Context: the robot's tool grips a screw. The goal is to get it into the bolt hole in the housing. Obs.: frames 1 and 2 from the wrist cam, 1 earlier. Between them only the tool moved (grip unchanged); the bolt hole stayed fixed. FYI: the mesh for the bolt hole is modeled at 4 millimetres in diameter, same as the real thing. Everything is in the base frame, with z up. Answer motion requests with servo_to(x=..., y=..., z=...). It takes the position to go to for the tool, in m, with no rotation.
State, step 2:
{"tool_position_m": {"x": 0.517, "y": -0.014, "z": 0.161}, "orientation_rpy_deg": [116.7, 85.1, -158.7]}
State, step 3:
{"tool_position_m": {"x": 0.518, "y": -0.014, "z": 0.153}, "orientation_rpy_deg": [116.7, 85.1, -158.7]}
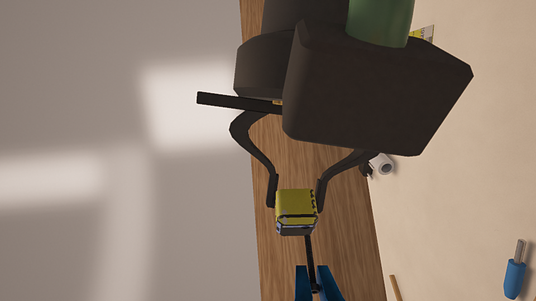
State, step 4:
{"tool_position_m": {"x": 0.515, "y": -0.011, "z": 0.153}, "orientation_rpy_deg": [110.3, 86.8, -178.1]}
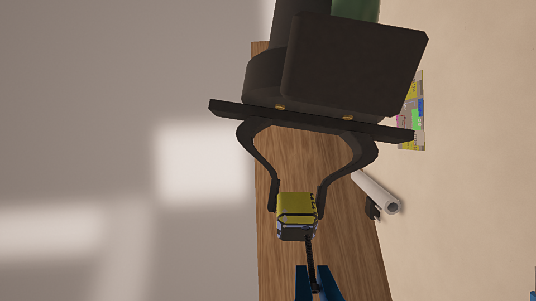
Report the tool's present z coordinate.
0.153 m
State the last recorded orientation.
[110.3, 86.8, -178.1]
